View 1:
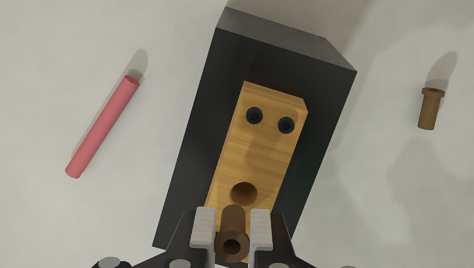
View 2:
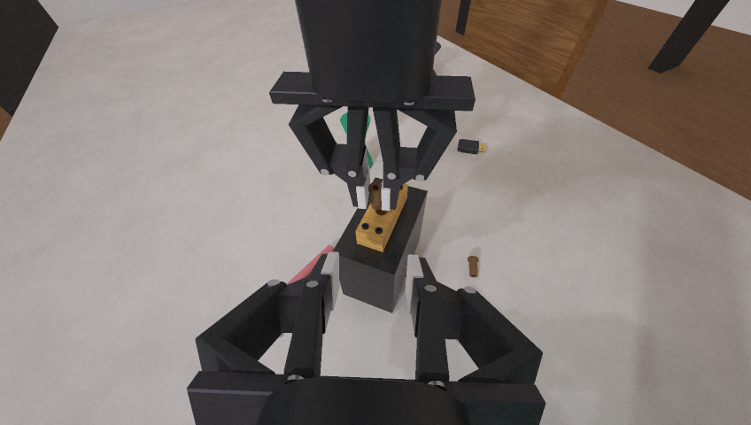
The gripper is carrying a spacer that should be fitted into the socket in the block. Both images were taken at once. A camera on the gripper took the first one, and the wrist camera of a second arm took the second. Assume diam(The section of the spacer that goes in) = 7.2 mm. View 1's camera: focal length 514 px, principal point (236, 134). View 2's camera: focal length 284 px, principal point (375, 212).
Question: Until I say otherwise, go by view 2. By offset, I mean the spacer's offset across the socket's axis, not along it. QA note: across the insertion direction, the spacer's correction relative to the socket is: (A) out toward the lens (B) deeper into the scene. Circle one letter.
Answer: B

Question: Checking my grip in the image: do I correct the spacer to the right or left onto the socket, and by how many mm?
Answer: Right, 3.3 mm
